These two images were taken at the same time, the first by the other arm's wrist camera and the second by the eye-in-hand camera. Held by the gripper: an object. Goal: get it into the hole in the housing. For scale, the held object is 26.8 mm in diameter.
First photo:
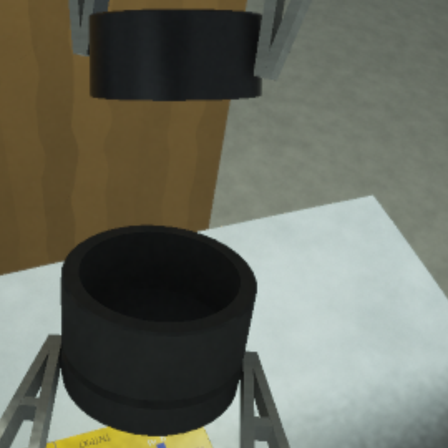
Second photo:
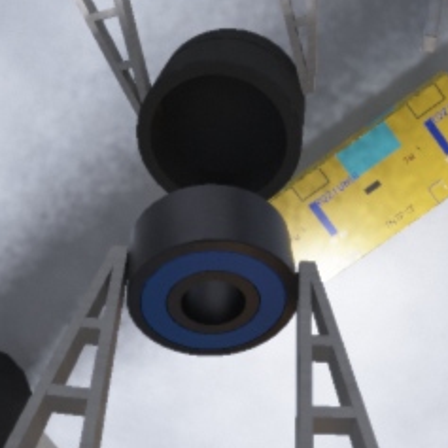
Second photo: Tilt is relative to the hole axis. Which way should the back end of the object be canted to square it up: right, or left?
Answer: It should be canted left.
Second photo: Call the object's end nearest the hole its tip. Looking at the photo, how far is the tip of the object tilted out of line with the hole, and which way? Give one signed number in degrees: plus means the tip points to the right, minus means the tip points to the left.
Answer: -12°
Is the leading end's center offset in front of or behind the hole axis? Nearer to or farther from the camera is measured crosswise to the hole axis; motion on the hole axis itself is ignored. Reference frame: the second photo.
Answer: Behind
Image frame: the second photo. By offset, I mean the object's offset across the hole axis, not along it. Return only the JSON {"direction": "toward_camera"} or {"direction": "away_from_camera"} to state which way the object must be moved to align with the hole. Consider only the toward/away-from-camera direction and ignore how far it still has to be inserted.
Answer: {"direction": "toward_camera"}
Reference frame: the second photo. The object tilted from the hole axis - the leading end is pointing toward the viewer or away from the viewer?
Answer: Toward
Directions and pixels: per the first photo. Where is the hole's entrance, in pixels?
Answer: x=160, y=272
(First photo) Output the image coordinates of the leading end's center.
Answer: x=175, y=93
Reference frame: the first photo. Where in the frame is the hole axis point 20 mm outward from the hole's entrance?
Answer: x=171, y=163
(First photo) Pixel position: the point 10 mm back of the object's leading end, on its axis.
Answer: x=175, y=30
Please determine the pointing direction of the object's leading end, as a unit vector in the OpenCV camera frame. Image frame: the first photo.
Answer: [-0.01, 0.94, 0.34]
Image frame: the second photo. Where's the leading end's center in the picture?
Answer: x=210, y=247
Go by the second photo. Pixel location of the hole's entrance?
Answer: x=217, y=140
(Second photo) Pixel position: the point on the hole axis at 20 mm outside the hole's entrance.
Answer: x=202, y=186
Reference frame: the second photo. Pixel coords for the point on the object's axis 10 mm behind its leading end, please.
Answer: x=212, y=291
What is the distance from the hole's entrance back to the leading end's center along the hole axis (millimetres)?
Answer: 29 mm
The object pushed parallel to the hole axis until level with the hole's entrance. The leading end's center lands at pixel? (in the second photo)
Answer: x=230, y=171
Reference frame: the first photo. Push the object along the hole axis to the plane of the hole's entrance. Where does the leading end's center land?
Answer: x=159, y=250
